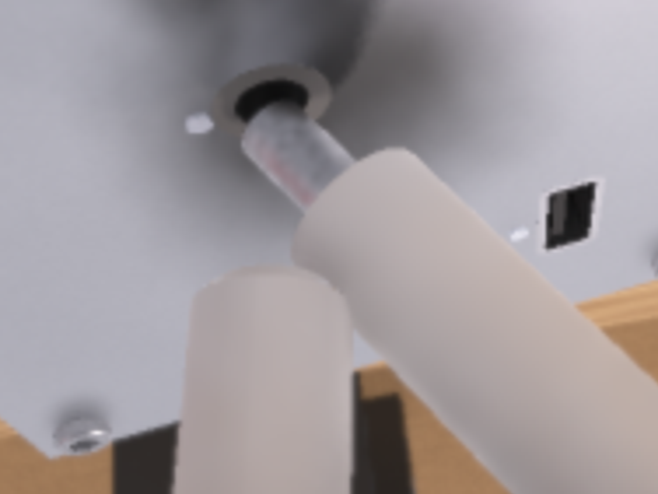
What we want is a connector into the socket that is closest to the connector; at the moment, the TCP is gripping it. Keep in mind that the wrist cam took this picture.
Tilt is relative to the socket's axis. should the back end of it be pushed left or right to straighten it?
left

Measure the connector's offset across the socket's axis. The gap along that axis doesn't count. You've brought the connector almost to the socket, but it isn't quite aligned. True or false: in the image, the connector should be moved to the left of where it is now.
False

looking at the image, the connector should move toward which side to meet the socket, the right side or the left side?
the right side

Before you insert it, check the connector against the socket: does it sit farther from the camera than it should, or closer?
Farther

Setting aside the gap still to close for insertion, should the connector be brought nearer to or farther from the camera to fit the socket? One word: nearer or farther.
nearer
